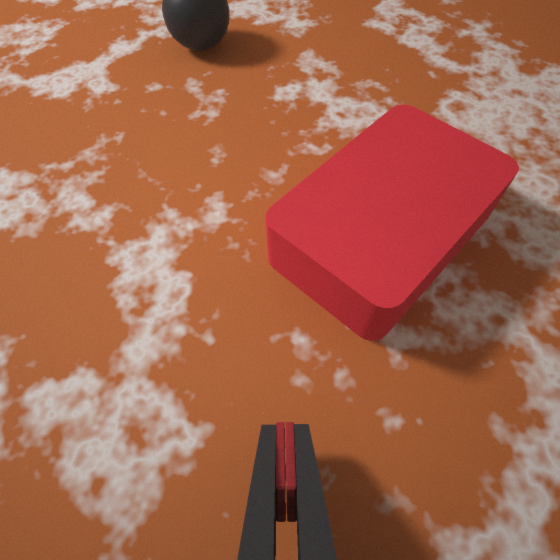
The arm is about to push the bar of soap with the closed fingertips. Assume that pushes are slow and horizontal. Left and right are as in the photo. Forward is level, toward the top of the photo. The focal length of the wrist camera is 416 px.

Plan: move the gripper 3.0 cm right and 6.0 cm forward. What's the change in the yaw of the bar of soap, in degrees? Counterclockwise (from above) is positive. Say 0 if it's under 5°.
0

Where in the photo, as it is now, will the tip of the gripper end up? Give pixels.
[369, 255]

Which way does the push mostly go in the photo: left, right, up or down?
up

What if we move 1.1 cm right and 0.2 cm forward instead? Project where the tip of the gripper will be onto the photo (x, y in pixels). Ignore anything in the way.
[323, 428]

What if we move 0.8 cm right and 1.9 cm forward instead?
[312, 371]

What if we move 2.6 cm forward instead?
[284, 348]
